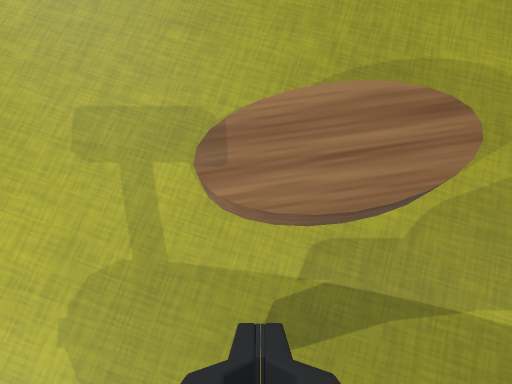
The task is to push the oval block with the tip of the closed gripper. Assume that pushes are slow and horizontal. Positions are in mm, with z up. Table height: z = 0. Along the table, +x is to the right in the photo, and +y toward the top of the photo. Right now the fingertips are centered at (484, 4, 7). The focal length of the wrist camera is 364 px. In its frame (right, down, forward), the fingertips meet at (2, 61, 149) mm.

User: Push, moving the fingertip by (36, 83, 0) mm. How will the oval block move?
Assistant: It slides along with almost no turn.
